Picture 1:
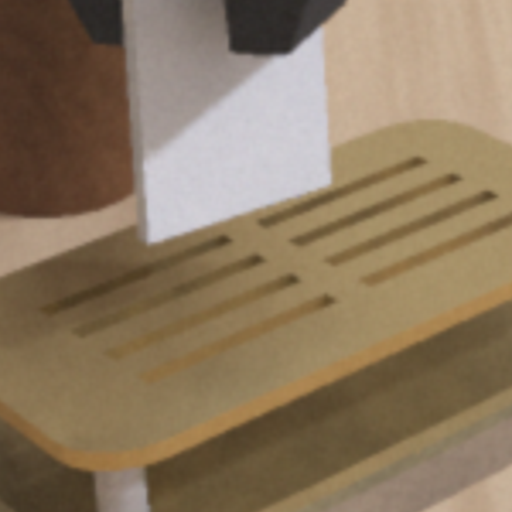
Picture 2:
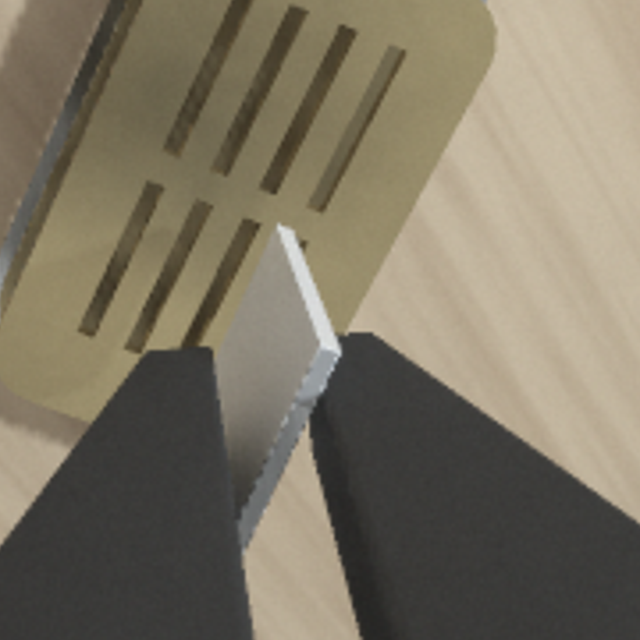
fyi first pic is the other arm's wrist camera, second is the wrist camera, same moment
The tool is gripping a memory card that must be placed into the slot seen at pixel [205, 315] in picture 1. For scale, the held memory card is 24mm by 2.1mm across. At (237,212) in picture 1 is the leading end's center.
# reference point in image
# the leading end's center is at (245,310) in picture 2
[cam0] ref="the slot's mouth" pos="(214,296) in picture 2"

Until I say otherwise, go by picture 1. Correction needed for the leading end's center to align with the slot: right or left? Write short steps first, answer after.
Leading end at (237,212), slot at (205,315)
Gap along the axis ≈ 10.8 mm
Pushed straight in, it lands at (245,302)
Its miss has a component of 41.0 px right
Scale that way ≈ 9.17 px/mm
Offset = 41.0 / 9.17 = 4.5 mm
Answer: Left
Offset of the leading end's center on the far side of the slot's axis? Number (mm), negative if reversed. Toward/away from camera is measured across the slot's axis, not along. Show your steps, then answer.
Picture 1: leading end at (237,212), slot at (205,315)
Picture 2: leading end at (245,310), slot at (214,296)
Let g be the gap along the axis, d the offset away from picture 1's camera, and s the offset to the right in picture 1
s ≈ 4.5 mm
In picture 1 it looks 10.5 mm out along the axis: 0.89 g + 0.46 d = 10.5
In picture 2 it looks 2.5 mm out along the axis: 0.51 g - 0.79 d - 0.34 s = 2.5
Solving: g = 10.8 mm, d = 1.9 mm
Answer: 1.9
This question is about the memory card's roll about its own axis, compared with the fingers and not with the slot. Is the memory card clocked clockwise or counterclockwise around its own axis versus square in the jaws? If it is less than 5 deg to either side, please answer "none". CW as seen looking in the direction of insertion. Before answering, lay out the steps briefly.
Across its leading end, its midline runs from (143,243) to (325,183)
Square in the fingers, that would run from (184,252) to (286,176)
So it's rolled about 28° clockwise
Answer: Clockwise
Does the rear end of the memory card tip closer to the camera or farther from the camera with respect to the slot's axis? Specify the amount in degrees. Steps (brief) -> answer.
Leading end at (237,212)
20 mm back along its center line: (226,36)
If it were straight, that would be at (222,43)
The difference has a component of 7.1 px farther from the camera
At about 3.45 px/mm, that's 7.1 / 3.45 = 2.1 mm
Its rear end leans asin(2.1 / 20) = 6° that way, so its leading end points closer to the camera
Answer: Farther, 6 deg
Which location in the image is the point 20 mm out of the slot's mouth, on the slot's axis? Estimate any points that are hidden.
(190,148)
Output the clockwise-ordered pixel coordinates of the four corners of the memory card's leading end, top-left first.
(138,240), (320,181), (331,185), (149,245)
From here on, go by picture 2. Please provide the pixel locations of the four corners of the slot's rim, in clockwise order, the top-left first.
(243,217), (261,223), (186,372), (169,365)
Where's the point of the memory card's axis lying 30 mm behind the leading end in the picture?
(277,444)
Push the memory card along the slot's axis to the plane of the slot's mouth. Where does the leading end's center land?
(233,268)
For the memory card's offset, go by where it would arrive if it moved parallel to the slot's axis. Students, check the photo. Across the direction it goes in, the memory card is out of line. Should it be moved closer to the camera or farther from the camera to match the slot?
Farther
